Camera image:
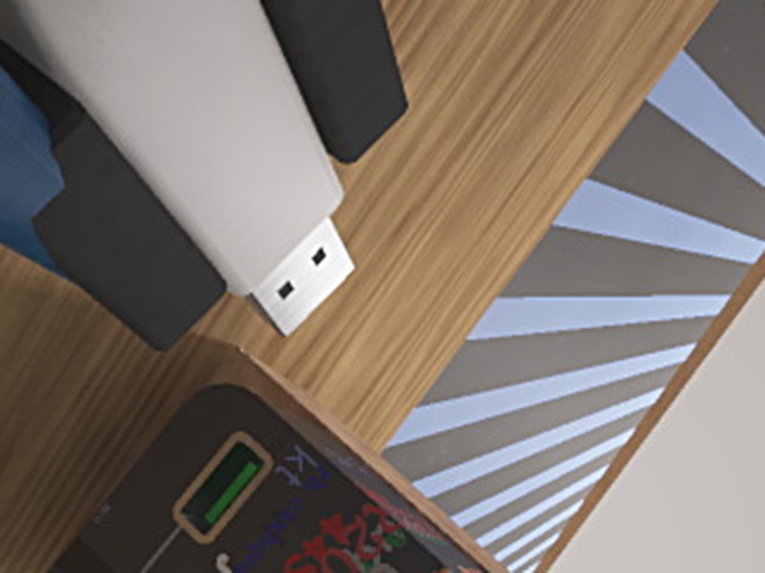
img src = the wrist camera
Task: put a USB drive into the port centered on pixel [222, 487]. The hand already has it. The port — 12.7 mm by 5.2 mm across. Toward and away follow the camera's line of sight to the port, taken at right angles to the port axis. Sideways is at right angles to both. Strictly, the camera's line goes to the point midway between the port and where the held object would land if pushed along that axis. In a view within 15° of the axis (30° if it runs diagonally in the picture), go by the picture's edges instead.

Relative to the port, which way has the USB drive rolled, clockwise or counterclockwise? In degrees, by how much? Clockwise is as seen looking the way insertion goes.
1.4° counterclockwise

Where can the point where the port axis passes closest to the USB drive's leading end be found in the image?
(188, 478)

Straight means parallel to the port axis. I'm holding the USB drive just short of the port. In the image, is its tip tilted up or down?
Down

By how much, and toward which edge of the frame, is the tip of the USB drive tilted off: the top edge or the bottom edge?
9.5° toward the bottom edge

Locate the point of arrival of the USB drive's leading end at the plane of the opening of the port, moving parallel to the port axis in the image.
(332, 316)

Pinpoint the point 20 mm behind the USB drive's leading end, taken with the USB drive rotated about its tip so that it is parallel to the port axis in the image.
(200, 189)

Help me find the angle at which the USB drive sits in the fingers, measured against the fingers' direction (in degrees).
0.0

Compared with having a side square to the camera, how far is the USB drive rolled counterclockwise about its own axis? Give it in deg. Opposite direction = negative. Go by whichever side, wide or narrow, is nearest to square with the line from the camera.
16.7

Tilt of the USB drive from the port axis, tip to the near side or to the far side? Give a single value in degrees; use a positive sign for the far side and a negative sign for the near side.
1.2

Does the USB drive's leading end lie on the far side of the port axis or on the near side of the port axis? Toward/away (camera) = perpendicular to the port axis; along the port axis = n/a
near side

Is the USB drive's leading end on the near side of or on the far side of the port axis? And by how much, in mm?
1.8 mm to the near side

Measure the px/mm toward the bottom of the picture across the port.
7.6

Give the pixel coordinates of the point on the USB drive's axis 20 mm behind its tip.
(223, 160)

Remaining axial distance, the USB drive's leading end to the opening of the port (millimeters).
6.7 mm

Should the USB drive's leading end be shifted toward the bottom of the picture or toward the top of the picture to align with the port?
down

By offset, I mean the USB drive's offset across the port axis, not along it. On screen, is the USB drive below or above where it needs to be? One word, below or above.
above

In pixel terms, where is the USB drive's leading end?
(307, 292)
